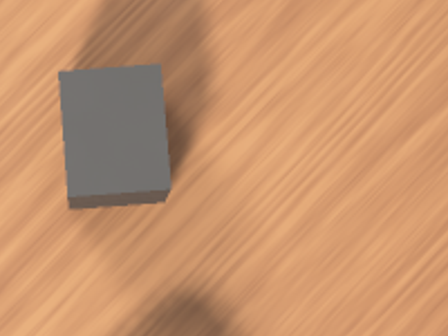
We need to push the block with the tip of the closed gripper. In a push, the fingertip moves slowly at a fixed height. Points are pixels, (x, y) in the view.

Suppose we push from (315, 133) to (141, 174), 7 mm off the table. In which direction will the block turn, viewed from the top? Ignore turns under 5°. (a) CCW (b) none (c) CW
c

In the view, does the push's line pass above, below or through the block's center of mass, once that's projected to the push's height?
Below it

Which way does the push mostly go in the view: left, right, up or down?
left
